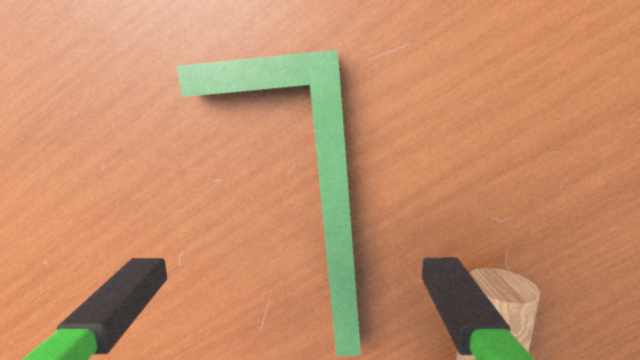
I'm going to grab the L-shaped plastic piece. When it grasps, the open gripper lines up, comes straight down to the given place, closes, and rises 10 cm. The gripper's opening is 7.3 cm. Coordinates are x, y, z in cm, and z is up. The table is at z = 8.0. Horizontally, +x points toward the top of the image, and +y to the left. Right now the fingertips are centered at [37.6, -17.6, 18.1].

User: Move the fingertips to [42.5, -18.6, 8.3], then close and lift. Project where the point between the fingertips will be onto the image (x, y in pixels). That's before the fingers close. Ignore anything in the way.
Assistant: [327, 87]

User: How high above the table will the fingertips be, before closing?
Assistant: 0.3 cm

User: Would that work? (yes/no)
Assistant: no
